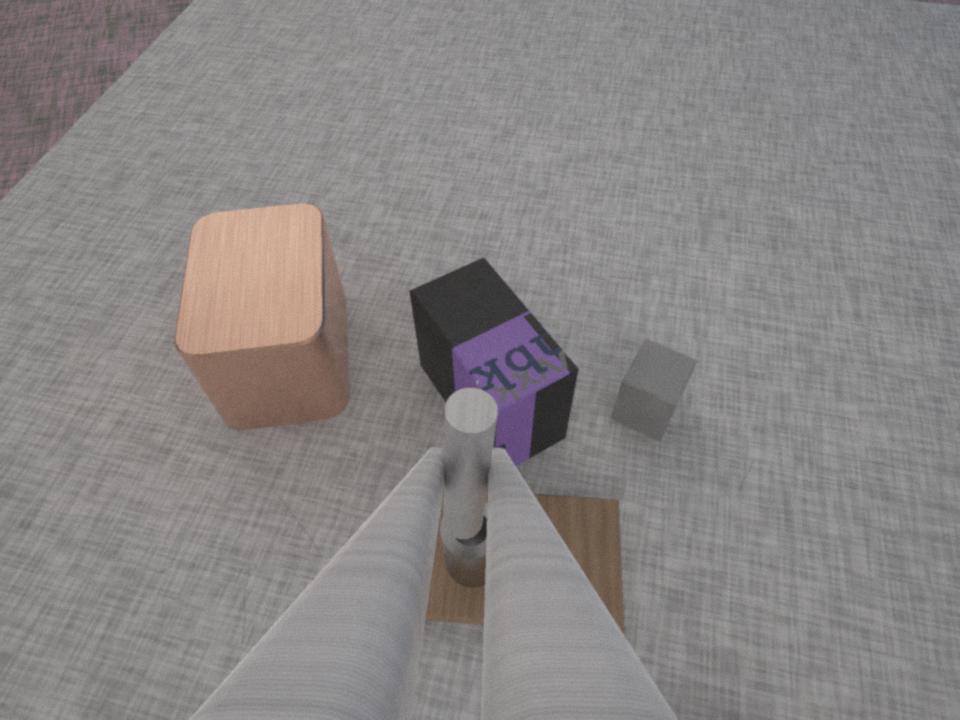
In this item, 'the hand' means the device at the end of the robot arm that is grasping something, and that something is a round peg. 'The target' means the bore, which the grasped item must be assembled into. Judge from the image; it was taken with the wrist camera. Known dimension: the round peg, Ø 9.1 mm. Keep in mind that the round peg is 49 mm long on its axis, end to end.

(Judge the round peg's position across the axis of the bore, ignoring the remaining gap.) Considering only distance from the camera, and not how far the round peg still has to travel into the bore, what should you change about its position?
Move it farther from the camera

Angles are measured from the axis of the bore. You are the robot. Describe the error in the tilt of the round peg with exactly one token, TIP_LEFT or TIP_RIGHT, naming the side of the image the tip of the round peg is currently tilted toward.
TIP_LEFT

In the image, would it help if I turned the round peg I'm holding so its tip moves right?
Yes

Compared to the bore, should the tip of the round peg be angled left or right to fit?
Right.

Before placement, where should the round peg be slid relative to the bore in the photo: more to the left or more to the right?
It should be slid more to the right.

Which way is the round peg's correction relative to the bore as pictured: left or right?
Right

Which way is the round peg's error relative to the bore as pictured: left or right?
Left
